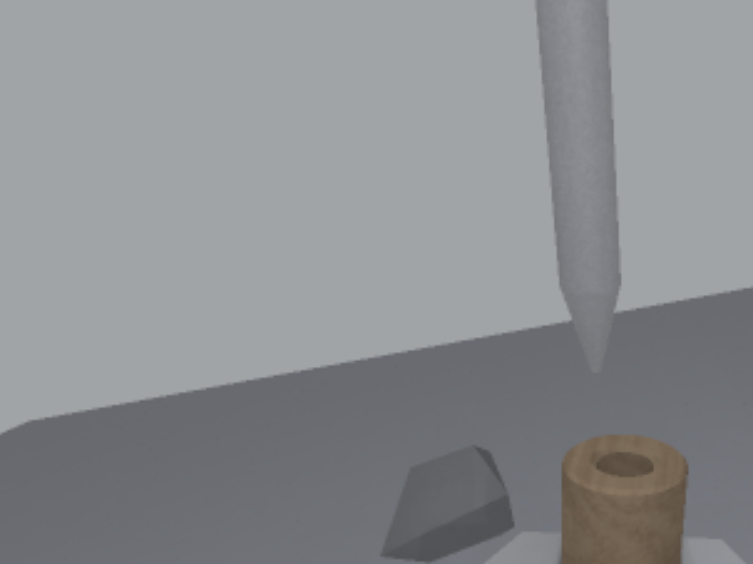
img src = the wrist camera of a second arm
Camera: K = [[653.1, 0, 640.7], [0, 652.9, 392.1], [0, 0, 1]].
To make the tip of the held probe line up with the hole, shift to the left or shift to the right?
right

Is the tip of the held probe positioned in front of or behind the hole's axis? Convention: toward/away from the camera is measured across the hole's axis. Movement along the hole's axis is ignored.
in front

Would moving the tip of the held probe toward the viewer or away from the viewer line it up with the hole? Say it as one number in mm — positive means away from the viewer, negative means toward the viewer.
4.8

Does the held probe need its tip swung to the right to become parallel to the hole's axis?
no
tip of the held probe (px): (596, 371)
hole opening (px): (625, 459)
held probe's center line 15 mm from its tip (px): (583, 183)
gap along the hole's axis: 10.7 mm
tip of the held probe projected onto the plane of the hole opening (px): (593, 483)
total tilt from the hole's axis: 5°
